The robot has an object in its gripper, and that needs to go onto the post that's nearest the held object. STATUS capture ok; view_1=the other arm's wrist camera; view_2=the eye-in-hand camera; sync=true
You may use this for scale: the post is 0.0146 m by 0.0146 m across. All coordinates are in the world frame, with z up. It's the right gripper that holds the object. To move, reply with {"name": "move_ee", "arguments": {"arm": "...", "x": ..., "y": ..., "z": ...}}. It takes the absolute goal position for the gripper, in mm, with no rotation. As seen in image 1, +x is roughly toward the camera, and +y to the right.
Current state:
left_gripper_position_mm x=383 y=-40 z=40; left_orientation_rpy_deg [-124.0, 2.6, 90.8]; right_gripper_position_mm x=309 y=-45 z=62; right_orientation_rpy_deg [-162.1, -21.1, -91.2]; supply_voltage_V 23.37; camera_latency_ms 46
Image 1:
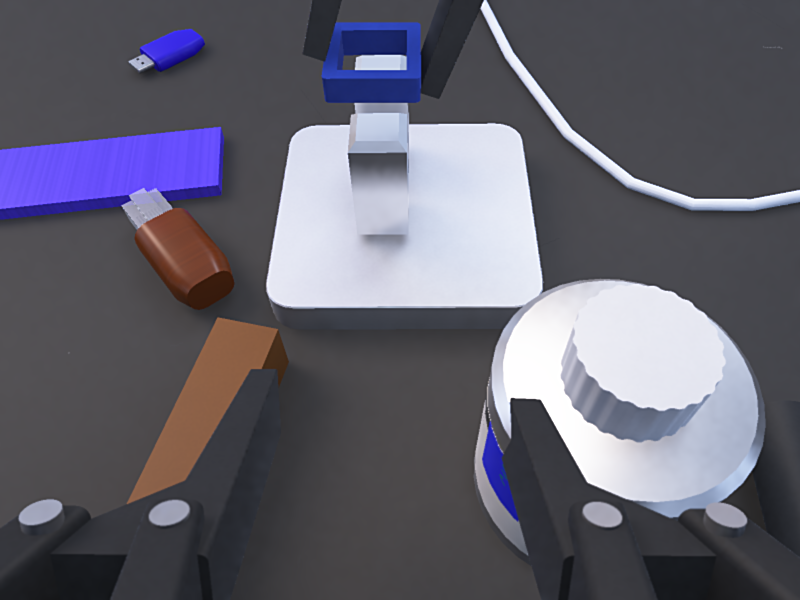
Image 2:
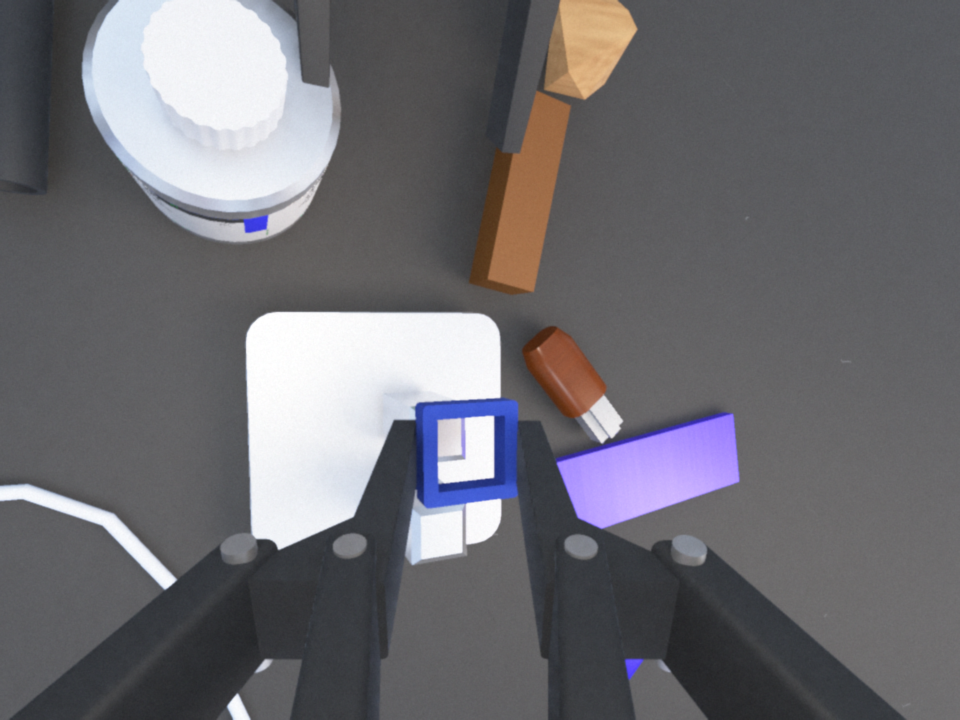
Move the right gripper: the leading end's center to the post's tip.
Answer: {"name": "move_ee", "arguments": {"arm": "right", "x": 309, "y": -45, "z": 47}}
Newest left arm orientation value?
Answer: [-124.0, 2.6, 90.8]
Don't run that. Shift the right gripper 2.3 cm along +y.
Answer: {"name": "move_ee", "arguments": {"arm": "right", "x": 309, "y": -22, "z": 62}}
